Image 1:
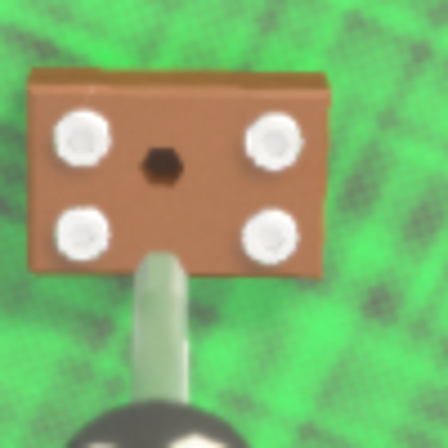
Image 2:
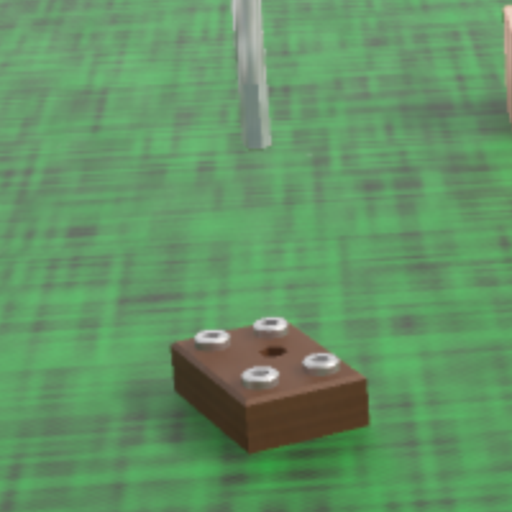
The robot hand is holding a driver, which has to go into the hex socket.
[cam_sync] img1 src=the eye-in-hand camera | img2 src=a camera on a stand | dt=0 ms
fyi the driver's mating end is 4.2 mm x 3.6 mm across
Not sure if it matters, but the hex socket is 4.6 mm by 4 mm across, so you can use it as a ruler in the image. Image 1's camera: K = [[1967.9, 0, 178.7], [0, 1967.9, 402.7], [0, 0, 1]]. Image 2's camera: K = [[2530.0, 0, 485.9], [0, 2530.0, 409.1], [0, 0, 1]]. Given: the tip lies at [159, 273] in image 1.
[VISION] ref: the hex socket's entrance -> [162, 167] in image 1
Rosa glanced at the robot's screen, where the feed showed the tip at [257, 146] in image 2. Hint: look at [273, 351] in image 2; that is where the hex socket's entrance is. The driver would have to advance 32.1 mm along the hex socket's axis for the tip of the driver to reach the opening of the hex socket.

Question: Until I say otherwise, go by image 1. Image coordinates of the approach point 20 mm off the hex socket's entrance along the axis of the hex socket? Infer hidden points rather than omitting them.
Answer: [161, 229]
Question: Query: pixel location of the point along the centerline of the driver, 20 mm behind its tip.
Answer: [159, 360]
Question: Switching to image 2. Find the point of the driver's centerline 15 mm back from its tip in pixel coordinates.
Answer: [249, 46]
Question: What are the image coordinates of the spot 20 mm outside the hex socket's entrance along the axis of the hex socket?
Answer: [263, 225]
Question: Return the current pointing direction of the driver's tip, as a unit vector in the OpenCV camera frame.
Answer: [0.04, 0.92, 0.38]
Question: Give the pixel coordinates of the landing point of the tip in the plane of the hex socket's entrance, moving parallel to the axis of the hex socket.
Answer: [273, 351]
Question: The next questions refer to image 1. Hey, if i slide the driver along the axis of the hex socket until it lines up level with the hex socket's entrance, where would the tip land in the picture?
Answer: [161, 167]
